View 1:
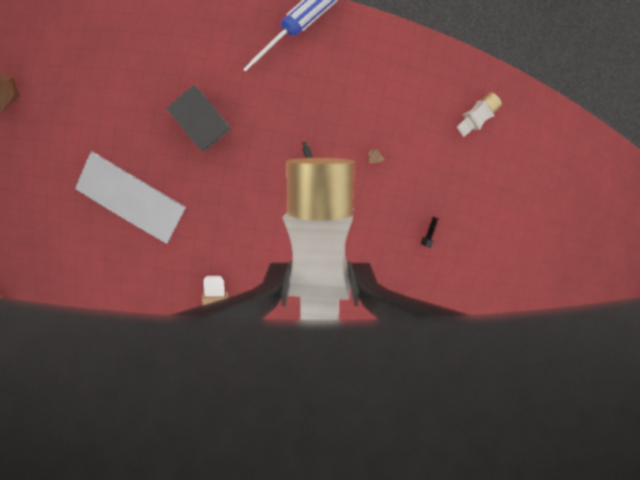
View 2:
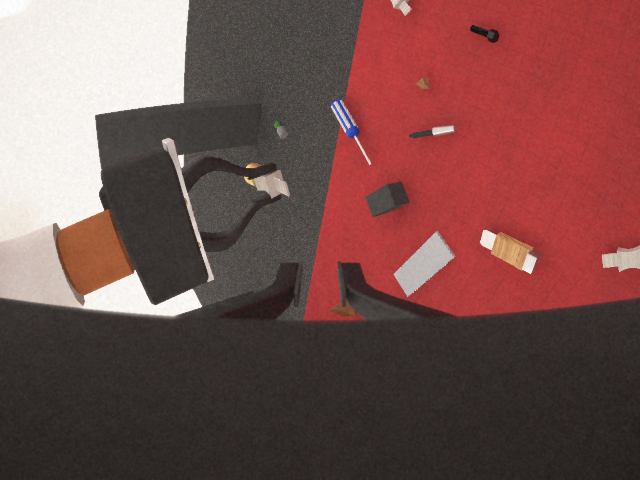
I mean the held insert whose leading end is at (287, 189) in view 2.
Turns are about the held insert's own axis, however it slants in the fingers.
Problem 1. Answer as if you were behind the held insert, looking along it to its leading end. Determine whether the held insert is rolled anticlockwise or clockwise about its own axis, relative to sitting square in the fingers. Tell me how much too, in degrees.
clockwise, 7°

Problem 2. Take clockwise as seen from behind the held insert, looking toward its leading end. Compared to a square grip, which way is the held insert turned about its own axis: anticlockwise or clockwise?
clockwise

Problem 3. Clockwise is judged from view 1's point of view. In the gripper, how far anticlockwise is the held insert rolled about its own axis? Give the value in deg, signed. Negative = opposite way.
-7
